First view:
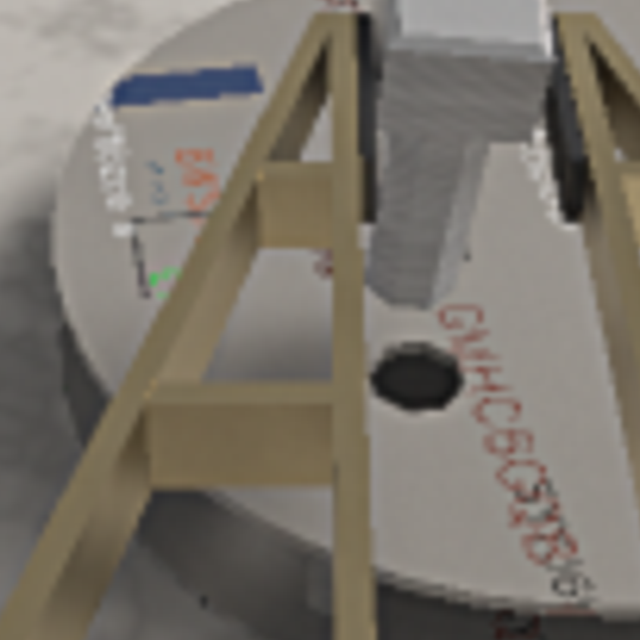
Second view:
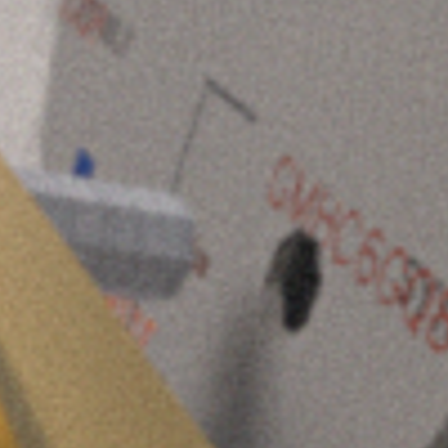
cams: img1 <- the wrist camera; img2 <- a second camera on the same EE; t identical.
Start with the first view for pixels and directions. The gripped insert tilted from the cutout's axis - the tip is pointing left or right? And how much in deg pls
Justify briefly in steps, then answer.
Tip at [408, 272]
30 mm back along its center line: [455, 51]
If it were straight, that would be at [430, 21]
The difference has a component of 27.5 px right
At about 11.53 px/mm, that's 27.5 / 11.53 = 2.4 mm
Its back end leans asin(2.4 / 30) = 5° that way, so its tip points left
Answer: Left, 5°
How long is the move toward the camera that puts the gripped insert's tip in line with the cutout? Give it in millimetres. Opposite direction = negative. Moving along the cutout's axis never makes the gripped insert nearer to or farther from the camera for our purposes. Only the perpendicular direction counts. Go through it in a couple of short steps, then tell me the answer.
The first view: tip at [408, 272], cutout at [415, 376]
The second view: tip at [164, 249], cutout at [291, 283]
Let g be the gap along the axis, d the offset away from the first view's camera, and s the offset to the right in the first view
s ≈ -1.7 mm
In the first view it looks 10.0 mm out along the axis: 0.7 g + 0.72 d = 10.0
In the second view it looks -1.0 mm across the axis (down is positive): -0.59 d - 0.81 s = -1.0
Solving: g = 10.1 mm, d = 4.0 mm
Answer: 4.0
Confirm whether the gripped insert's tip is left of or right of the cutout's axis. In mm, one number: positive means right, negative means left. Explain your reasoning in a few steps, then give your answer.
Tip at [408, 272], cutout at [415, 376]
Gap along the axis ≈ 10.2 mm
Pushed straight in, it lands at [401, 346]
Its miss has a component of 17.3 px left
Scale that way ≈ 10.04 px/mm
Offset = 17.3 / 10.04 = 1.7 mm
Answer: -1.7
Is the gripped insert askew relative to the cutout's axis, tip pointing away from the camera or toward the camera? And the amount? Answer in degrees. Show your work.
Tip at [408, 272]
30 mm back along its center line: [455, 51]
If it were straight, that would be at [430, 21]
The difference has a component of 24.8 px toward the camera
At about 6.52 px/mm, that's 24.8 / 6.52 = 3.8 mm
Its back end leans asin(3.8 / 30) = 7° that way, so its tip points away from the camera
Answer: Away, 7°
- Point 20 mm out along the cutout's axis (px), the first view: [430, 224]
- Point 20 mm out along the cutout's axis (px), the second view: [76, 244]
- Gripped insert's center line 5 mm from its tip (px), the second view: [115, 241]
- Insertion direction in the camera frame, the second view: [0.97, 0.17, 0.20]
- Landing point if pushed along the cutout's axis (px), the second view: [270, 268]
